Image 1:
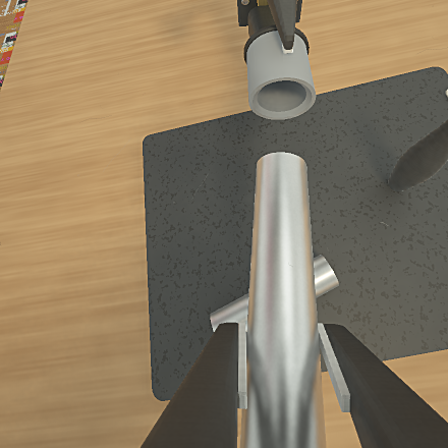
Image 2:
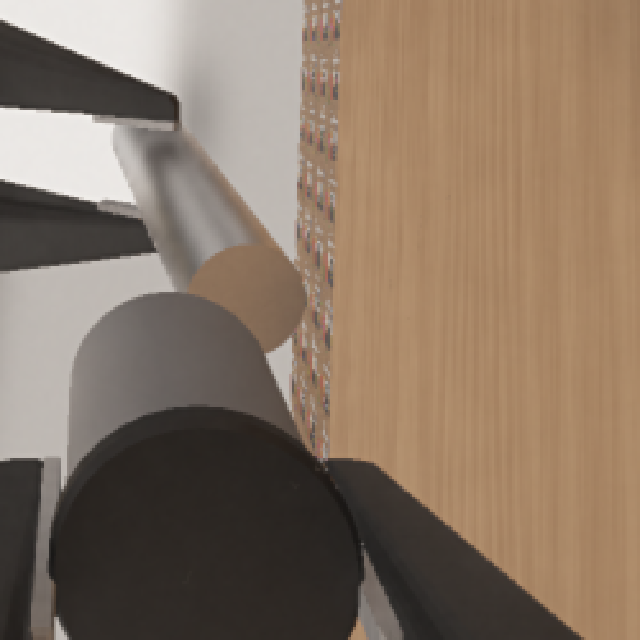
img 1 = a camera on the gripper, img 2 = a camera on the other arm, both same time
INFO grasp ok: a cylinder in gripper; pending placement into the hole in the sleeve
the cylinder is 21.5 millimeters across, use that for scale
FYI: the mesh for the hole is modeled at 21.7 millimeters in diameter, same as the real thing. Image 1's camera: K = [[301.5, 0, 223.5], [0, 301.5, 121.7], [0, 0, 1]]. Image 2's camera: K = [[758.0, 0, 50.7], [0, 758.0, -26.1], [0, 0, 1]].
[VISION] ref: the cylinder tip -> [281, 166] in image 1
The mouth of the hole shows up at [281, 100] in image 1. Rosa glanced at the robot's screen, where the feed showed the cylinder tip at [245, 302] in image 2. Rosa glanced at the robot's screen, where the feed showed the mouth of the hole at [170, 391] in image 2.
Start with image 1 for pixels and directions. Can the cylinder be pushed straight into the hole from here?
Not yet. Swing the cylinder's rear end 4.6° right and 7.3° to the far side, pivoting on its tip. Shift the cylinder 3 mm right and 15 mm to the near side. Then guide it straight in.
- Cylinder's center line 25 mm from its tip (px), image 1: [281, 221]
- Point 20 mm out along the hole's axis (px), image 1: [286, 139]
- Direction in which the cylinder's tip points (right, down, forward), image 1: [0.12, -0.75, 0.66]
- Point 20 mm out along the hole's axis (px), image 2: [157, 323]
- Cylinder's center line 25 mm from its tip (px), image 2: [206, 236]
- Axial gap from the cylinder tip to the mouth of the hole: 24 mm
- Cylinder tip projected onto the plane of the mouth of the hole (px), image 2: [281, 380]
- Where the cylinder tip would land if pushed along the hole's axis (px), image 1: [276, 121]

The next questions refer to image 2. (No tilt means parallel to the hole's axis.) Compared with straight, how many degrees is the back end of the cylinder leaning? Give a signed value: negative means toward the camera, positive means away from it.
-7.1°
